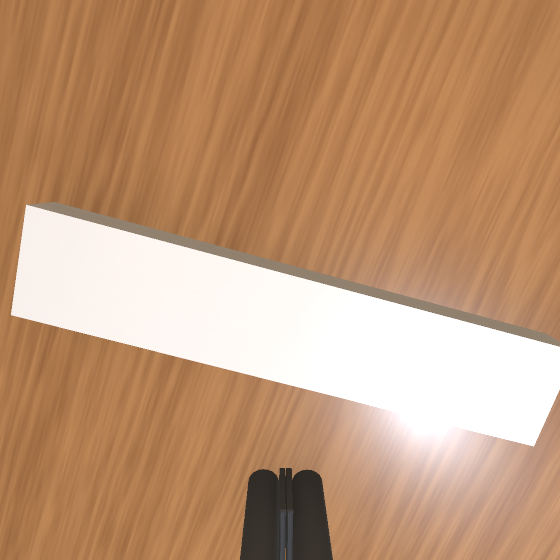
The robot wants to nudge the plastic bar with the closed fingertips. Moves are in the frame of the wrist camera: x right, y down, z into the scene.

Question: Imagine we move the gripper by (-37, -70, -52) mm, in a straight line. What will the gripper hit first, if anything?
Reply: Nothing

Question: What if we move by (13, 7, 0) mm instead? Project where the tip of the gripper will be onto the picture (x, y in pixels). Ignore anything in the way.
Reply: (324, 517)
